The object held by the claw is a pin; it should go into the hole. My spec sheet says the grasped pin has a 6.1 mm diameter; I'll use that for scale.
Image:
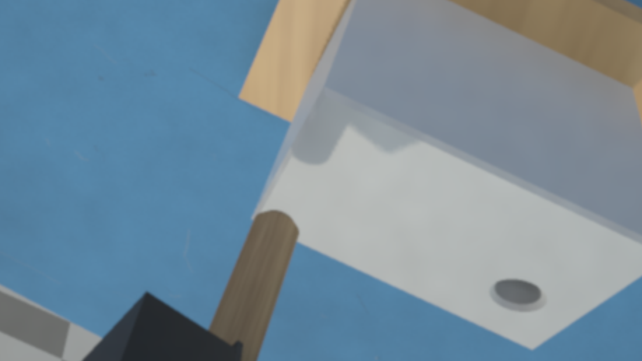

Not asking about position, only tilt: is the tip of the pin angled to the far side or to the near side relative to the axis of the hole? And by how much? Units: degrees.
Near side, 0.2°
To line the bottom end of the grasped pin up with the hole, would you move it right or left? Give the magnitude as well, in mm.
Right, 33.5 mm
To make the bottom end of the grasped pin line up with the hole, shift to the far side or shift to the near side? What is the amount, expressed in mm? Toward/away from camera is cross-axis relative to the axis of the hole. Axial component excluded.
Far side, 16.6 mm
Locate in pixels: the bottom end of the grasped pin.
(279, 220)
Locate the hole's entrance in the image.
(517, 295)
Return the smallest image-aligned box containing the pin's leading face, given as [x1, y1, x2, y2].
[264, 209, 293, 229]
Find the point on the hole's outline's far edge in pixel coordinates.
(513, 307)
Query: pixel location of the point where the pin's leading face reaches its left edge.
(264, 216)
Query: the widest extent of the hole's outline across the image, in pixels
48 px
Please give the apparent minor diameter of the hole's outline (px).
26 px
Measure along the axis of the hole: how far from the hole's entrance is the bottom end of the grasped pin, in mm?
7.3 mm
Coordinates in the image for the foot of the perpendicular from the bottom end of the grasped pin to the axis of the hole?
(518, 349)
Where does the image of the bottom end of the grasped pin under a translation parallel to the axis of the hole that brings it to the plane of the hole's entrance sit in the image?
(296, 174)
